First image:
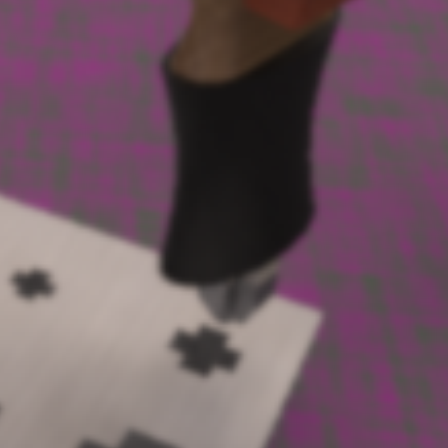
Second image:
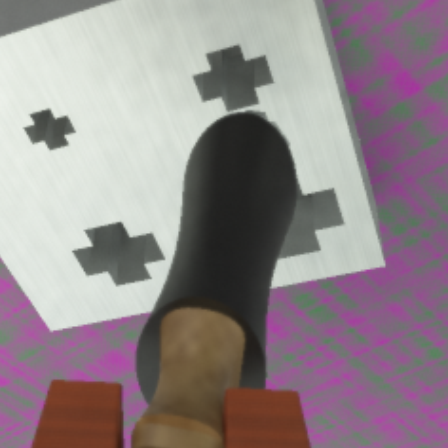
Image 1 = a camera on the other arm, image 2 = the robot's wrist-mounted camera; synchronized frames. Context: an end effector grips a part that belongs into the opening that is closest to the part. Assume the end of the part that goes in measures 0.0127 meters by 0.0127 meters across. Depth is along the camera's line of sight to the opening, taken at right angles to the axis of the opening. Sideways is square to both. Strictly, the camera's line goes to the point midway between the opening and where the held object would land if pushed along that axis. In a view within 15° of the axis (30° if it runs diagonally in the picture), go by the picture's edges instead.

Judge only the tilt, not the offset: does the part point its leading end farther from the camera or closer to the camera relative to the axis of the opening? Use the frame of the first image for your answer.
closer
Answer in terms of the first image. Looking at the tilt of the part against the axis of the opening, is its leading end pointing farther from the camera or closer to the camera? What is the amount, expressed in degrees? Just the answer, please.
2 degrees closer
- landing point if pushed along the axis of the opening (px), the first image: [217, 361]
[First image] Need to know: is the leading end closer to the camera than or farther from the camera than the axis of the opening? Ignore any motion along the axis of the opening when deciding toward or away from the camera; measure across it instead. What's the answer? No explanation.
closer
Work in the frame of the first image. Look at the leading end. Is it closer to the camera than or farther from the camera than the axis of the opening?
closer
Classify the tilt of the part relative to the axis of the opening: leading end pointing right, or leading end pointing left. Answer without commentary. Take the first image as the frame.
right
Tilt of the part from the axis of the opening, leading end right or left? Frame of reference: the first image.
right
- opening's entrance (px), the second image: [233, 79]
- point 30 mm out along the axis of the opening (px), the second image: [234, 196]
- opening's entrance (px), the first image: [204, 350]
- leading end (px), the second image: [254, 126]
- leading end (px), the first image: [232, 313]
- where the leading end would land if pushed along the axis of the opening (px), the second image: [252, 81]
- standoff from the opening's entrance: 12.3 mm
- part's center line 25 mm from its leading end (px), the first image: [241, 190]
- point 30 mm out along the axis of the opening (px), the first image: [241, 222]
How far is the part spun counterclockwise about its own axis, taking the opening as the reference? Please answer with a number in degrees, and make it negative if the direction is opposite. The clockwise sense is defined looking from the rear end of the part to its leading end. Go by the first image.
-20
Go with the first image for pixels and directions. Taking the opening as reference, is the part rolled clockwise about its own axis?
yes
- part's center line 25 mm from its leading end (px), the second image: [230, 236]
